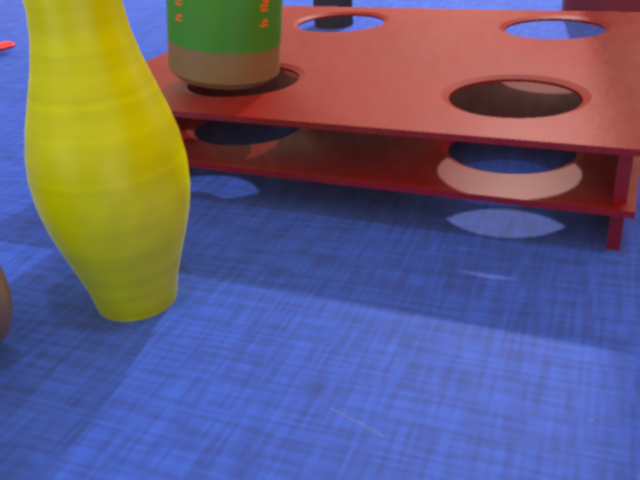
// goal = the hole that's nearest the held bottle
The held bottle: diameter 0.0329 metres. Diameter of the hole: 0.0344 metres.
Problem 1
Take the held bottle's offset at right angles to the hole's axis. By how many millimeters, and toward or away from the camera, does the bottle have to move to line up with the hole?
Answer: 3.0 mm away from the camera.

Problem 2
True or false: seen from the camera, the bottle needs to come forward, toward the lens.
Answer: False

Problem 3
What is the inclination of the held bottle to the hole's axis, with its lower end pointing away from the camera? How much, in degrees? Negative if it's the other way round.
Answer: 2.7

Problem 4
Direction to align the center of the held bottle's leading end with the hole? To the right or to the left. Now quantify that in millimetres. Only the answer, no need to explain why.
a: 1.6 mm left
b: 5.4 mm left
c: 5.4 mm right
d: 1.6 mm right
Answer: c

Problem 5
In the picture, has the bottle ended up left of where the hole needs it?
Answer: Yes

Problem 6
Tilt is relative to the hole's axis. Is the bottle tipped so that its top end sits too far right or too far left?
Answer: right

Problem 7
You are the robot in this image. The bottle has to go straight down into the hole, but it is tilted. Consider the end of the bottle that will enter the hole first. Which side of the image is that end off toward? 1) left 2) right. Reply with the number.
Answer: 1

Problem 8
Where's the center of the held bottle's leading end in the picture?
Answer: [224, 73]

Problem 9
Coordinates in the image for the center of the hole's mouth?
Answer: [242, 78]

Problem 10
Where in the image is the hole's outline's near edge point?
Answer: [245, 93]

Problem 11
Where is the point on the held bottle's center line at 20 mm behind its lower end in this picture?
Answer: [225, 5]

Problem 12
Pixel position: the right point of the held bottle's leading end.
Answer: [272, 75]

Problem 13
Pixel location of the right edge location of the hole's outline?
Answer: [298, 72]

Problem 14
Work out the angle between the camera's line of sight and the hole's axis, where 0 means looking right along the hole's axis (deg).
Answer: 74.9°

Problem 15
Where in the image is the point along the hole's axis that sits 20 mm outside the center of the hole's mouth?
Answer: [235, 10]

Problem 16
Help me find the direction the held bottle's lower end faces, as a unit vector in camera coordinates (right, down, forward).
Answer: [-0.08, 0.87, 0.49]

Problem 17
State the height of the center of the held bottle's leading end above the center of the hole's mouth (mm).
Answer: 2.6 mm

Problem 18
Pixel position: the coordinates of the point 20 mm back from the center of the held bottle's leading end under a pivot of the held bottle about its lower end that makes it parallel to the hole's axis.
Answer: [215, 5]

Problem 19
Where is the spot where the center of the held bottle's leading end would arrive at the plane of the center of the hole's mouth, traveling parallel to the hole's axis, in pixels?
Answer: [225, 82]
